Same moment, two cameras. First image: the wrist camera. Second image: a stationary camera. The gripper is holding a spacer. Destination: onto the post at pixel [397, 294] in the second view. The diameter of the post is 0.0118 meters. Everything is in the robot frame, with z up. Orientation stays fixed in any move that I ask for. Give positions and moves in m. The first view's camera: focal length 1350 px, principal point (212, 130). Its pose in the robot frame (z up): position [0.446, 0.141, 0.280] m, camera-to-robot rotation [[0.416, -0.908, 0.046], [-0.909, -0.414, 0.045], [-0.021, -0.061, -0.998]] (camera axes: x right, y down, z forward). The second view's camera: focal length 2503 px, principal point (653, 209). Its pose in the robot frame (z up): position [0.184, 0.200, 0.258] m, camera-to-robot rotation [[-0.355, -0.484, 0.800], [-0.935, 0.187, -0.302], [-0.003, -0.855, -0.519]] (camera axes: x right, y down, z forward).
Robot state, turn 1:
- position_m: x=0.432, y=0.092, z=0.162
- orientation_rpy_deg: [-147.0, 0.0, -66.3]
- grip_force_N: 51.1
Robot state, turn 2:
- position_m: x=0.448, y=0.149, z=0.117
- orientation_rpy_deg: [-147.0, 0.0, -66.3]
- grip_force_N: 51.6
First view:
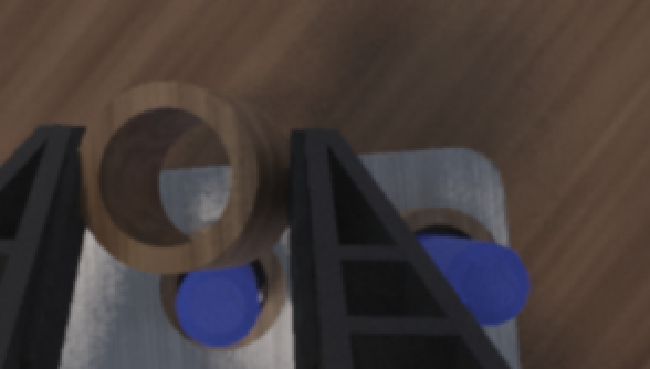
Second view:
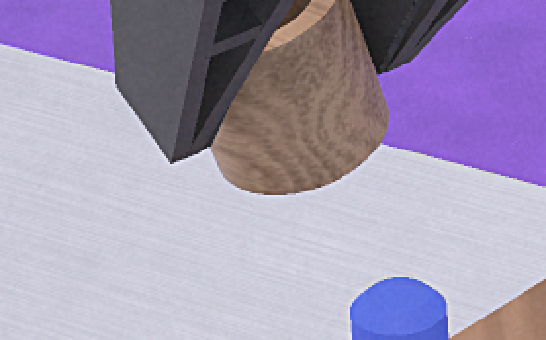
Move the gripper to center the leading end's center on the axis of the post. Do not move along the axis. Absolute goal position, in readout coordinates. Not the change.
x=0.433, y=0.142, z=0.117

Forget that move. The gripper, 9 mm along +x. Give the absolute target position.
x=0.457, y=0.149, z=0.117
